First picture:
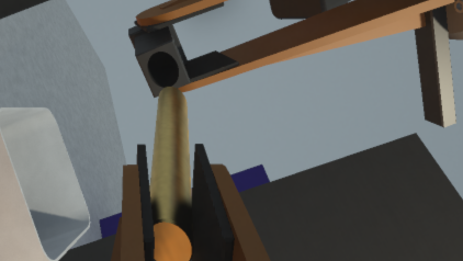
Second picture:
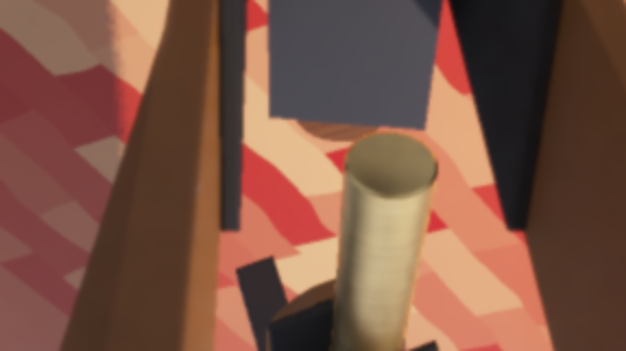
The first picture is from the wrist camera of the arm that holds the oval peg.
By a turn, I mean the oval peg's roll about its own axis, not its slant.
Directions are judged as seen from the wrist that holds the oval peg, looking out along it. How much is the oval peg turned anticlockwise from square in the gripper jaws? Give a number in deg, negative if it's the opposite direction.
21
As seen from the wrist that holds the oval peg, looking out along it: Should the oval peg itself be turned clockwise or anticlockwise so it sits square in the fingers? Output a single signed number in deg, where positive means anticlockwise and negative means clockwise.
-21
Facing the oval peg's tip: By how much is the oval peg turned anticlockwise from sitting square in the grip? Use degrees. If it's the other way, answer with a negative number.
-21
